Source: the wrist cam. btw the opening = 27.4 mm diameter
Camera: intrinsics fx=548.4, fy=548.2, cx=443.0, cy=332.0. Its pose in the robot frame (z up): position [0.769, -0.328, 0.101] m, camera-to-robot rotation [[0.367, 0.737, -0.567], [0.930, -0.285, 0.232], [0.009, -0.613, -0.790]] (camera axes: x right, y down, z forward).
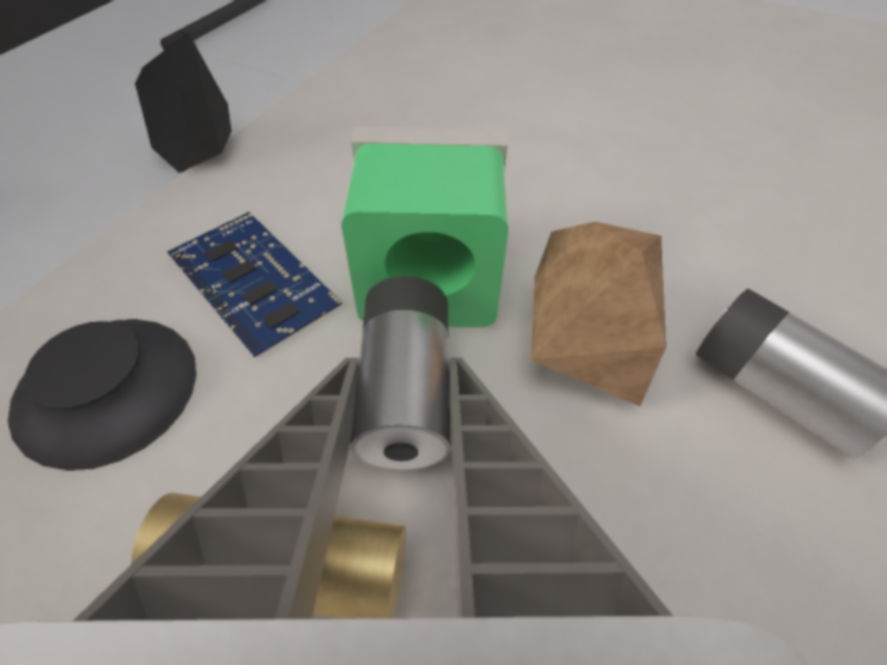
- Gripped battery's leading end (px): (406, 303)
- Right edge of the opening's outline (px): (475, 269)
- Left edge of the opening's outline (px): (384, 262)
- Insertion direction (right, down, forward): [0.03, -0.79, 0.61]
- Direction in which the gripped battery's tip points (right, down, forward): [-0.01, -0.79, 0.61]
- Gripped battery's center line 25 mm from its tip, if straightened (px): (401, 369)
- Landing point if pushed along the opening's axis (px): (407, 294)
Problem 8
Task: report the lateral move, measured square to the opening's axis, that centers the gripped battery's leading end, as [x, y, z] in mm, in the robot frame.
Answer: [2.9, 6.8, 13.0]
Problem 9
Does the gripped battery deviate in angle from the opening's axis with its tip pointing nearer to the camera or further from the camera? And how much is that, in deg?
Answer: 0°
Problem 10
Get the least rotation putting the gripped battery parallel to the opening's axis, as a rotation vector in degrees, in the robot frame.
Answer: [0, 0, -2]
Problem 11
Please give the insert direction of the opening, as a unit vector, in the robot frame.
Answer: [-0.92, 0.39, 0.00]
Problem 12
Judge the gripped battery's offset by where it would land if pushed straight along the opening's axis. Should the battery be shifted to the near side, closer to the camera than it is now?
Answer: Yes
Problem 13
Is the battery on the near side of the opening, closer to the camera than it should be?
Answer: No
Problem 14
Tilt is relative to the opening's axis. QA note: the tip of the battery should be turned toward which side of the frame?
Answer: Right
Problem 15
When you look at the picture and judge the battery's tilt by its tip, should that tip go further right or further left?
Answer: The tip should go further right.
